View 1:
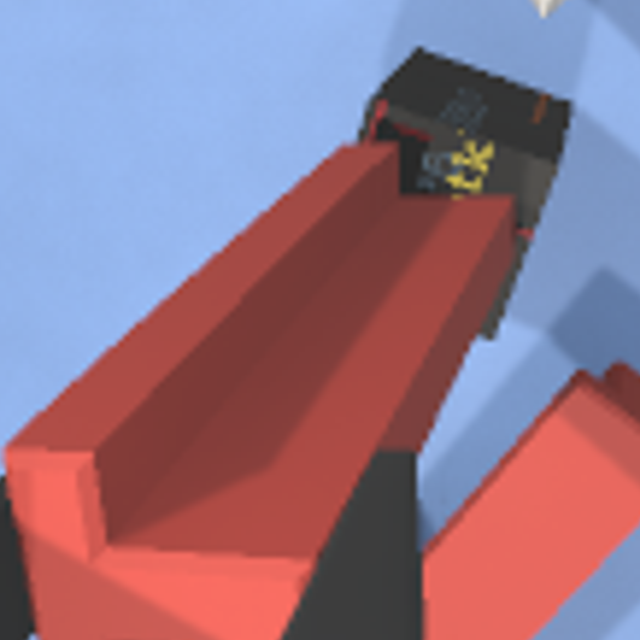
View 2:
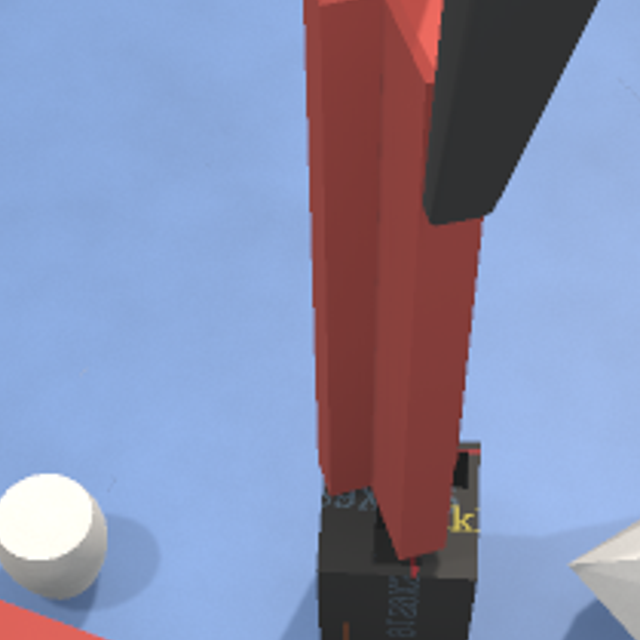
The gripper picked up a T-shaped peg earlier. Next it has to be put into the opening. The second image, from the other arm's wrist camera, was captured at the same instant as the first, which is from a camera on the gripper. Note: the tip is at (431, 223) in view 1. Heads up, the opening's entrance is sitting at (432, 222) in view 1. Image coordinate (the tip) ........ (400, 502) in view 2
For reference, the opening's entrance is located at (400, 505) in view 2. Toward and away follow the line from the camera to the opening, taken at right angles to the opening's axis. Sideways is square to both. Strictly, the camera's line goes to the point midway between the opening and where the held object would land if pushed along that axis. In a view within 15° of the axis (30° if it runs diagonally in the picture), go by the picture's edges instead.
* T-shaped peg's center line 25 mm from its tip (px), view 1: (395, 273)
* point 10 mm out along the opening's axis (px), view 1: (422, 242)
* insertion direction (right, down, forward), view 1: [0.03, -0.39, 0.92]
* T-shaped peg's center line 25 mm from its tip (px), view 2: (405, 423)
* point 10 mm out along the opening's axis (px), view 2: (401, 477)
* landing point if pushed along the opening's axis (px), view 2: (400, 505)
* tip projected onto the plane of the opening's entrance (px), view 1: (432, 221)
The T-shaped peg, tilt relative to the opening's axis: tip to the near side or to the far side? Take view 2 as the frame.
near side
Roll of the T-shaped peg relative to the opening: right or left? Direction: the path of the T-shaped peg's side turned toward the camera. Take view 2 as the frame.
right
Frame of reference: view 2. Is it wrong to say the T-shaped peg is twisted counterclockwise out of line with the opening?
No
